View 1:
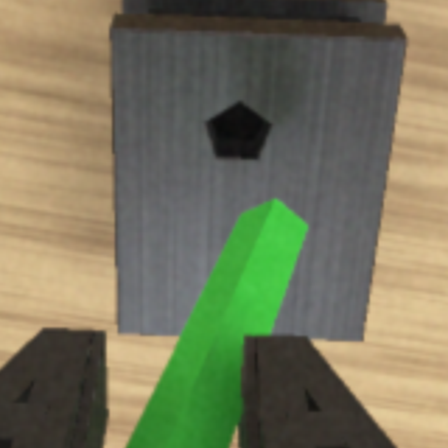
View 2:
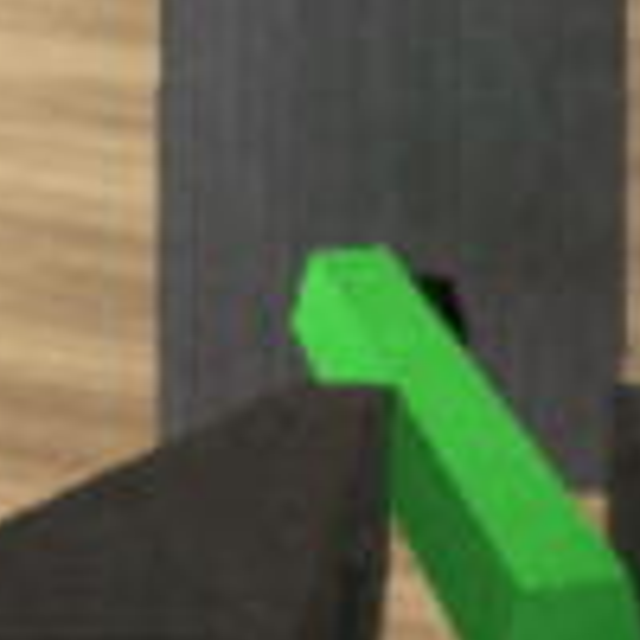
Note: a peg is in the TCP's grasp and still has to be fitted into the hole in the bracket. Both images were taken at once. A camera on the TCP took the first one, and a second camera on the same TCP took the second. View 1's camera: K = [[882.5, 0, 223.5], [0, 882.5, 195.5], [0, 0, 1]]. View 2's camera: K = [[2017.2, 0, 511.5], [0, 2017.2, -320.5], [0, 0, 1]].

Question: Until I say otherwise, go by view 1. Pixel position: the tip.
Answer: (273, 229)
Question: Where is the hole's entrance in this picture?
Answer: (238, 134)
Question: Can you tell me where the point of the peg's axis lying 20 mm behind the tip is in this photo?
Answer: (228, 337)
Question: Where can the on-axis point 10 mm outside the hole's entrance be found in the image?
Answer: (239, 172)
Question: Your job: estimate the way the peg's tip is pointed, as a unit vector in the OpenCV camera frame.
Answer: [0.26, -0.47, 0.84]
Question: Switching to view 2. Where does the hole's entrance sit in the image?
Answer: (416, 324)
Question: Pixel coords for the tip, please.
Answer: (349, 299)
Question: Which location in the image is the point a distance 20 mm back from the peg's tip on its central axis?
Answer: (415, 403)
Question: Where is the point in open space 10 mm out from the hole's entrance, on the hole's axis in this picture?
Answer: (410, 373)
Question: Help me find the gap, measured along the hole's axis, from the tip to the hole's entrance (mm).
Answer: 12.4
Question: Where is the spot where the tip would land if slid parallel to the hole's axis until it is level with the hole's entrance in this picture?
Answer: (361, 244)
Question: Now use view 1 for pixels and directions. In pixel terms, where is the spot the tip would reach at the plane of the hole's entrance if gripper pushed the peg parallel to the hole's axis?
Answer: (268, 177)
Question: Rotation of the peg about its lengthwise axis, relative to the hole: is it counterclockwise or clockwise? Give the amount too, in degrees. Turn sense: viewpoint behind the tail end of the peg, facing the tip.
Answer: 0°
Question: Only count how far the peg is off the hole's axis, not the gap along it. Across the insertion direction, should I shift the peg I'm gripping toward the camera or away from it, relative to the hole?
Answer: I should shift it toward the camera.
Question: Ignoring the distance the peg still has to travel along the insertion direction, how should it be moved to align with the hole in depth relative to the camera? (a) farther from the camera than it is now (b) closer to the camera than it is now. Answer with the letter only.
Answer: b
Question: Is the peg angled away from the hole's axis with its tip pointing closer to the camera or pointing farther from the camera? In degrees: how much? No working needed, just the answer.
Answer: 1° farther
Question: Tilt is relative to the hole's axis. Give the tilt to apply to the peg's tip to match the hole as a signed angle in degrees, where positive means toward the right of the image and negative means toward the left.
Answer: -15°
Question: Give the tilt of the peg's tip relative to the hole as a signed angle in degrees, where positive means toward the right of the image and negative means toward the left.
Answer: +15°
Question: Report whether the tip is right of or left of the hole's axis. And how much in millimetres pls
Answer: 3.3 mm right
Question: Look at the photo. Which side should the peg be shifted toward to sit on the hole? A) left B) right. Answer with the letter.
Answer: A
